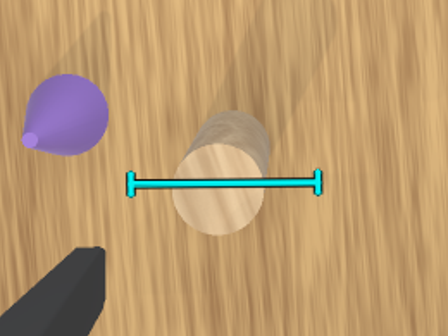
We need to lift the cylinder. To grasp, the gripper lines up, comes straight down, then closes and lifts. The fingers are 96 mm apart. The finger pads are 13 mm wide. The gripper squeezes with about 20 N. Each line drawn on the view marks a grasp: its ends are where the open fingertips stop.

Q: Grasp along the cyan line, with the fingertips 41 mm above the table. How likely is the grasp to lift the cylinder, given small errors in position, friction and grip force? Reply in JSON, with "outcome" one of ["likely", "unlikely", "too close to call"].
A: {"outcome": "likely"}
